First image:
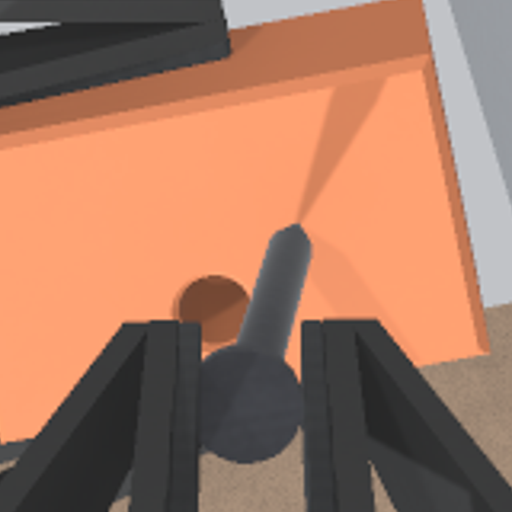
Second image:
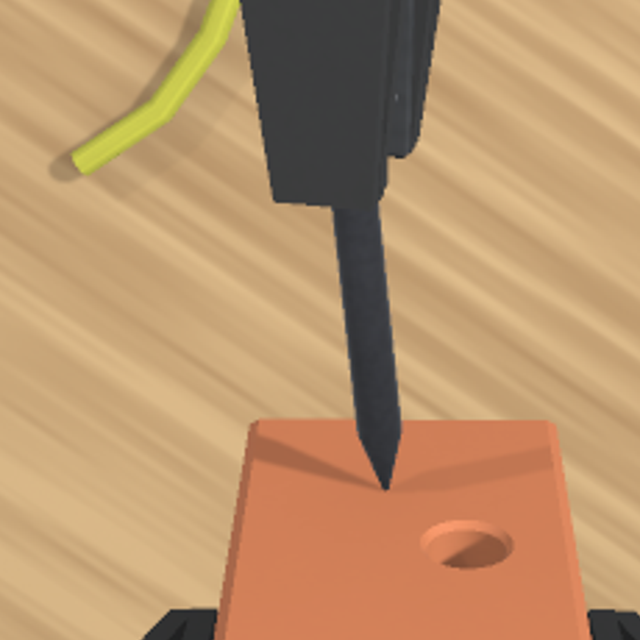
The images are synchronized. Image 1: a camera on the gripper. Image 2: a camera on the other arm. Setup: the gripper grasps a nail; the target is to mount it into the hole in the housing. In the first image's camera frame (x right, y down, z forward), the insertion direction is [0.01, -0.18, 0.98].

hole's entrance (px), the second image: (466, 543)
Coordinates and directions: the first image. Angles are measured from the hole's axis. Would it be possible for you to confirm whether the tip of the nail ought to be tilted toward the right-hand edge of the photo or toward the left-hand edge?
It ought to be tilted toward the left-hand edge.
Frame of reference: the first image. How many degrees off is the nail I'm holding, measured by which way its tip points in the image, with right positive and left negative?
6°
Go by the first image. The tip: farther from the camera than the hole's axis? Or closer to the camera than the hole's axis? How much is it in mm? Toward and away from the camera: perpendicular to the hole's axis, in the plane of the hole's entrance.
7.9 mm closer
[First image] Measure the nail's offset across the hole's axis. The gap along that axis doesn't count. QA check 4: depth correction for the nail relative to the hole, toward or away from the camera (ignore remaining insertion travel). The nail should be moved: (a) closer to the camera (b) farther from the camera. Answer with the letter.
b
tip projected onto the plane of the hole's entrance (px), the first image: (297, 225)
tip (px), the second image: (385, 488)
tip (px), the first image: (297, 225)
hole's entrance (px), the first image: (214, 312)
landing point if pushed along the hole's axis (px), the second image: (385, 490)
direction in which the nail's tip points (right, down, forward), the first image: [0.11, -0.11, 0.99]
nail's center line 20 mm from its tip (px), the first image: (268, 324)
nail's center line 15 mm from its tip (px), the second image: (367, 320)
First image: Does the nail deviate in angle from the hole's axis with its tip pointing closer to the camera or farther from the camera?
farther
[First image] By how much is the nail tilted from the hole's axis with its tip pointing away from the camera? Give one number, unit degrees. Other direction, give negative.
4
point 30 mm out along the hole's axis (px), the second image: (471, 162)
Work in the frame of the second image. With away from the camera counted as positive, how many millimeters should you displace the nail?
-7.9 mm
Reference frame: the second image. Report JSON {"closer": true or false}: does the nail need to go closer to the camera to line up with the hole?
{"closer": true}
